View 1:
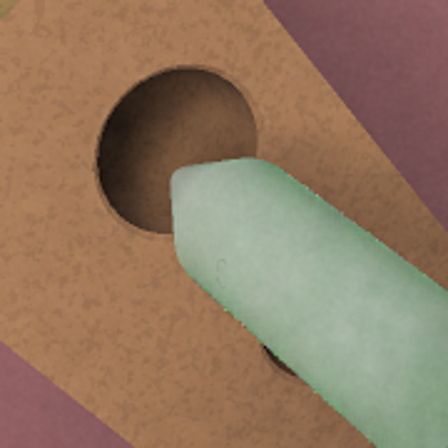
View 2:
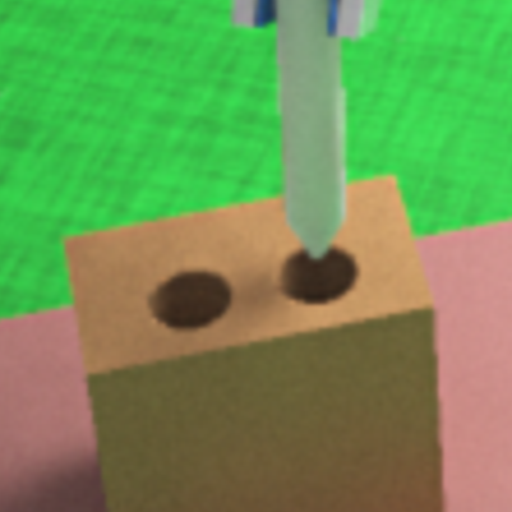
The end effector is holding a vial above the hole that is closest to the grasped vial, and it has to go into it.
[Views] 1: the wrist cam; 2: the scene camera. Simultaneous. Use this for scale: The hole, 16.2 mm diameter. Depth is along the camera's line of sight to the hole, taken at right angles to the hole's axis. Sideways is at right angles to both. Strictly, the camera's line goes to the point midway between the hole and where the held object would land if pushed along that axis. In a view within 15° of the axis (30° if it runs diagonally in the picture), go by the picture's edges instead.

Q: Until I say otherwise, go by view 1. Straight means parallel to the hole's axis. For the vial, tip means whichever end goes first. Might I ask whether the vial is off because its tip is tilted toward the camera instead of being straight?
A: No
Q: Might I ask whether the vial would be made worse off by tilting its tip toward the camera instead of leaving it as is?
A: No
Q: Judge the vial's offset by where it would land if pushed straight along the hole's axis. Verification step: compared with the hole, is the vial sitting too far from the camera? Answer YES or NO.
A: NO
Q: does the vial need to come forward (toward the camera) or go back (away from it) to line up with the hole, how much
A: back, 1 mm
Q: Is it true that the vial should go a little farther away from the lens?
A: Yes
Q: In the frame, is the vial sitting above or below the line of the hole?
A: Below
